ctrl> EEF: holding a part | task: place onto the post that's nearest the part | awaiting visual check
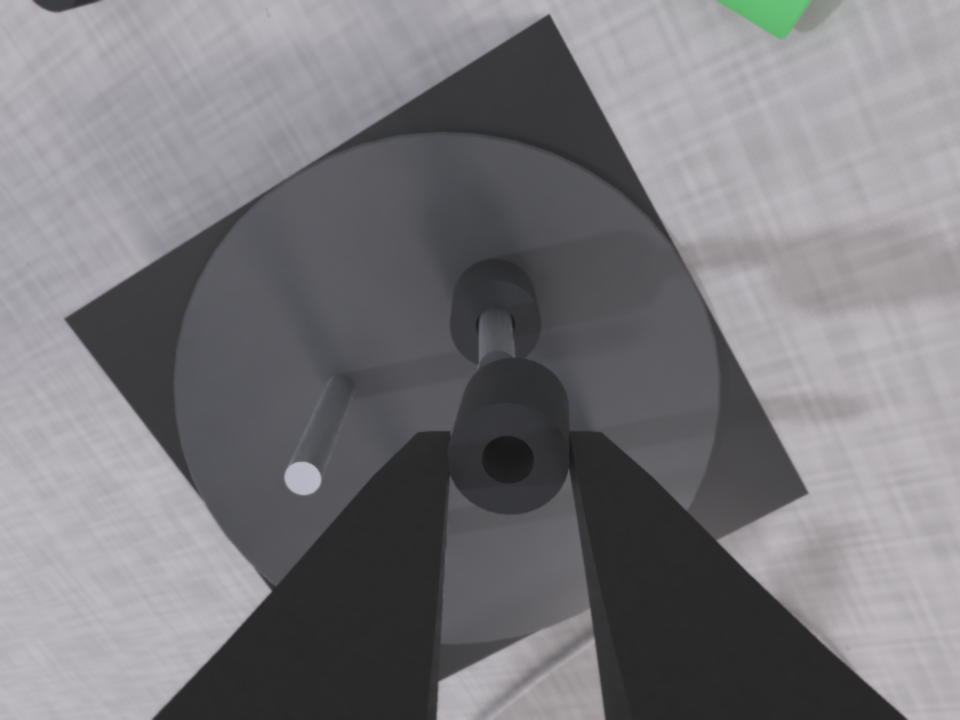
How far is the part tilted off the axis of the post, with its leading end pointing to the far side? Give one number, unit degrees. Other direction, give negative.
0
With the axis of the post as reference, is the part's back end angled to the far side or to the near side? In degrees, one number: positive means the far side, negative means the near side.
0
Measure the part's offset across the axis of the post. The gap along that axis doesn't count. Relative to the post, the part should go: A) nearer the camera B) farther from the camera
A
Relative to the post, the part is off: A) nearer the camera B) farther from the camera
B
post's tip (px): (497, 368)
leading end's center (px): (515, 407)
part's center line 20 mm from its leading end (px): (508, 457)
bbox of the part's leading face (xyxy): [462, 357, 568, 456]
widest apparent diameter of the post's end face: 38 px
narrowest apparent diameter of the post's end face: 36 px
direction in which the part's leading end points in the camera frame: [0.09, -0.32, 0.94]
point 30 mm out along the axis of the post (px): (500, 436)
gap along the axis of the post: 4.1 mm
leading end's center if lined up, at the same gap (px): (498, 376)
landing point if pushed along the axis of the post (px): (514, 399)
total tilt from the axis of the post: 5 degrees
